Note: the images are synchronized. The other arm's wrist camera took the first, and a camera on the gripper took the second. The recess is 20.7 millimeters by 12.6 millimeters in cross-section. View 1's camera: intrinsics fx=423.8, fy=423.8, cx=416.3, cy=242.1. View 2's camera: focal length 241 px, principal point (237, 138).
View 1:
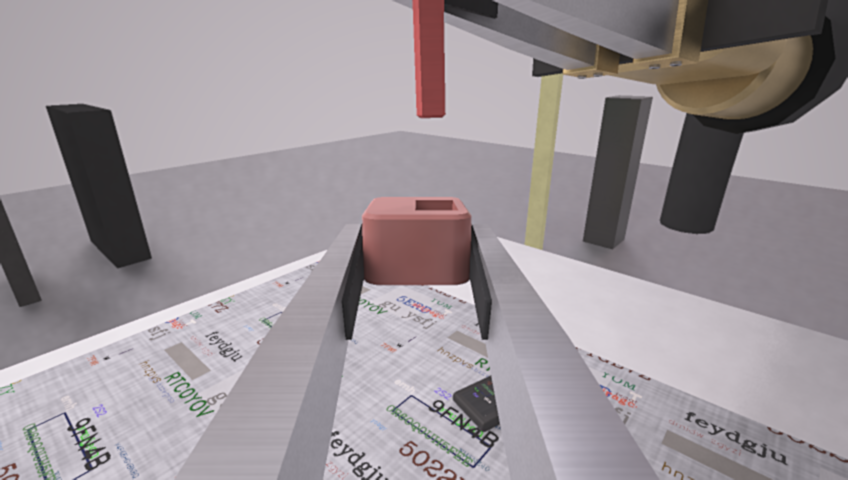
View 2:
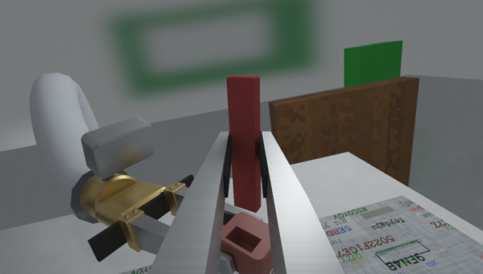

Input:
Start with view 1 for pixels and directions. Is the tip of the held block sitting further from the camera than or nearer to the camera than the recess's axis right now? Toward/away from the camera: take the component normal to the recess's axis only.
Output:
further
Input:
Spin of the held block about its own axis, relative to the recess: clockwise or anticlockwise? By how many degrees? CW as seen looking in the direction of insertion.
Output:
anticlockwise, 6.2 degrees
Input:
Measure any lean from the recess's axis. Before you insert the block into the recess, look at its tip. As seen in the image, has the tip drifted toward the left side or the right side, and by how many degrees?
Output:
The right side, 2.0 degrees
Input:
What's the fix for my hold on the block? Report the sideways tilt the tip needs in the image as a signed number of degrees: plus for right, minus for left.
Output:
-2.0°
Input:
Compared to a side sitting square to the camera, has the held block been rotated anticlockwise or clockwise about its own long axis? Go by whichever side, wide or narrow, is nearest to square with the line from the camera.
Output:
anticlockwise
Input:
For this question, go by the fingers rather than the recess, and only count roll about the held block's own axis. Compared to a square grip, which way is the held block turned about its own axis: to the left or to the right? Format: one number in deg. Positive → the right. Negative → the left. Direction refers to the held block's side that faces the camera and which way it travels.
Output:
-28.4
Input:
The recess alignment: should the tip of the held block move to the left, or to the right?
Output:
right
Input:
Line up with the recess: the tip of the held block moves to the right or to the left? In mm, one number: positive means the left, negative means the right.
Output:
-2
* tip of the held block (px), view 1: (430, 117)
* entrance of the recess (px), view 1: (435, 204)
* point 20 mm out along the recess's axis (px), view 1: (436, 139)
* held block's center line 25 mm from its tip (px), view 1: (428, 27)
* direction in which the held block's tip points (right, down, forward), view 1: [0.04, 0.96, 0.29]
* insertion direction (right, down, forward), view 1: [0.00, 0.97, 0.24]
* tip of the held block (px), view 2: (247, 207)
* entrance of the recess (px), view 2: (243, 238)
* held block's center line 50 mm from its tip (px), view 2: (244, 129)
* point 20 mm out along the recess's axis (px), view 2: (242, 215)
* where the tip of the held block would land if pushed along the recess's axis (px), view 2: (248, 238)
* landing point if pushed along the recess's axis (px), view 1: (429, 203)
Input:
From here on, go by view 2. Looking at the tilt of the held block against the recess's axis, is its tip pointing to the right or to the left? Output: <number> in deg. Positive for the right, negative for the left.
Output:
1.1
